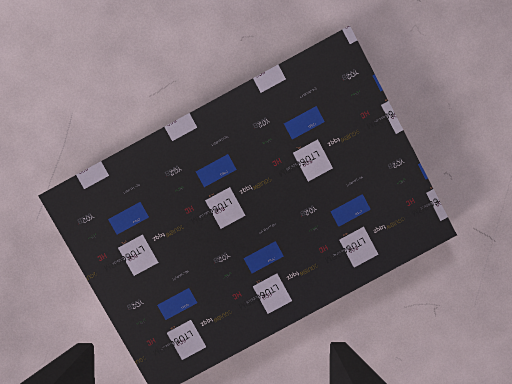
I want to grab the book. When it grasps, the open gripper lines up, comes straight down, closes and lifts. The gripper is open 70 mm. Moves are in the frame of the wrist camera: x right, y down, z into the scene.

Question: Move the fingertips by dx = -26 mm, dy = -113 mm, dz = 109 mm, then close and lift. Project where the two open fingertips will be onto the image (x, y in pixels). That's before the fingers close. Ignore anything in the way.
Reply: (120, 79) and (249, 80)

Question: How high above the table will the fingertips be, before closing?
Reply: 9 mm

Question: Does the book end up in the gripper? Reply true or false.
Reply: false
